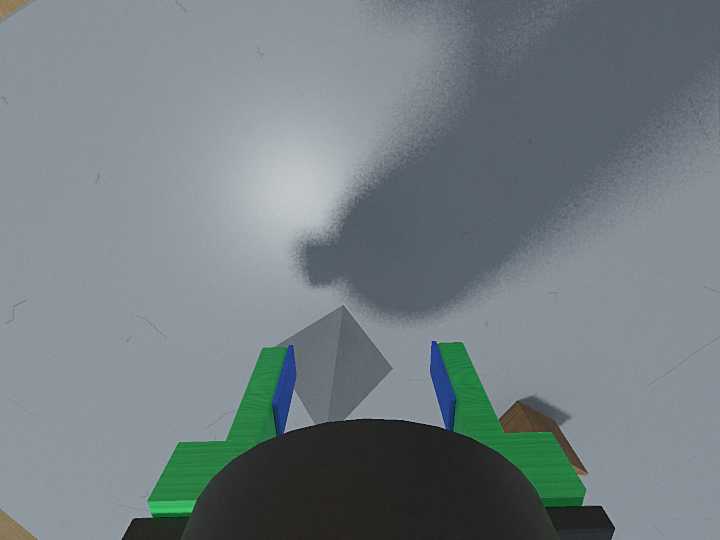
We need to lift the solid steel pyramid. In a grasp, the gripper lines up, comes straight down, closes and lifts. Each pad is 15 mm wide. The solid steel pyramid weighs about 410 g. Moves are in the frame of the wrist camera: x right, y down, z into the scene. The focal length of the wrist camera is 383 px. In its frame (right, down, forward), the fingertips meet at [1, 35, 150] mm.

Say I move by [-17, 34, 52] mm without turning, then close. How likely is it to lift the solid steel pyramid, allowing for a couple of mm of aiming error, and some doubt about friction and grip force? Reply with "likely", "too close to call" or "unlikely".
too close to call

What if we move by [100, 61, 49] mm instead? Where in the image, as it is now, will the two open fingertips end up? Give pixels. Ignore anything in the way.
[503, 455] and [605, 452]
